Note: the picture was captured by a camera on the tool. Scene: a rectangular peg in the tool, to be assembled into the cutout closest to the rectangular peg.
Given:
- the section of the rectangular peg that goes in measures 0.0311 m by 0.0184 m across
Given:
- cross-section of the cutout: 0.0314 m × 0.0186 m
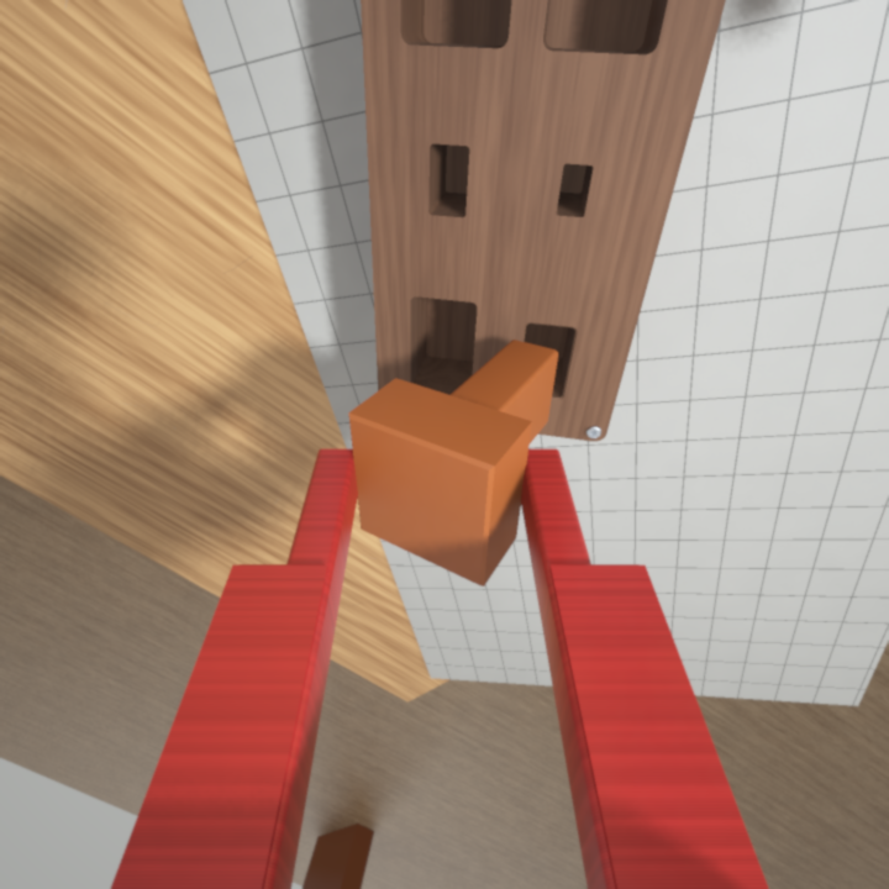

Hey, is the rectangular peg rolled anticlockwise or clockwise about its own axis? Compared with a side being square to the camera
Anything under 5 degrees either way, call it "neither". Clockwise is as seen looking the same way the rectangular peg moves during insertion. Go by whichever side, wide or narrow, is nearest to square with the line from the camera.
Anticlockwise
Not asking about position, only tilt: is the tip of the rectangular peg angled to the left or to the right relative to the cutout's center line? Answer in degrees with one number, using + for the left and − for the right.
-20.6
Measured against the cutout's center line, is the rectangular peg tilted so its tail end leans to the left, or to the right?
Left
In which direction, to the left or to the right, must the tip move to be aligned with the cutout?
Right
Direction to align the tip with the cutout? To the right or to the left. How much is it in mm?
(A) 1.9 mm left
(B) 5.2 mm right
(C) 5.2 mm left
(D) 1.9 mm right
B
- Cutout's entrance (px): (544, 362)
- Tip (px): (529, 382)
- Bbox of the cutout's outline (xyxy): [516, 323, 576, 399]
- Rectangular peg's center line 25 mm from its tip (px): (500, 413)
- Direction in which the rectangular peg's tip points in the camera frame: [0.52, -0.50, 0.69]
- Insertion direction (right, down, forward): [0.18, -0.59, 0.78]
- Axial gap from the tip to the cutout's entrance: 15.1 mm
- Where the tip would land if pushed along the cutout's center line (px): (531, 363)
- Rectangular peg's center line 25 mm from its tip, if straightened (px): (526, 420)
